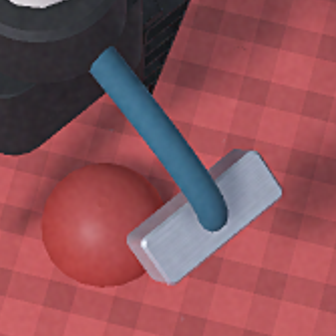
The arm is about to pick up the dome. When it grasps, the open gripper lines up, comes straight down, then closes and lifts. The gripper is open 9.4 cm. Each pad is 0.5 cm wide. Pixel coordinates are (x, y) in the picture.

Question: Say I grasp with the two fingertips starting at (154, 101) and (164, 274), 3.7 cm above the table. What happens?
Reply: The fingers miss it, and close on air.
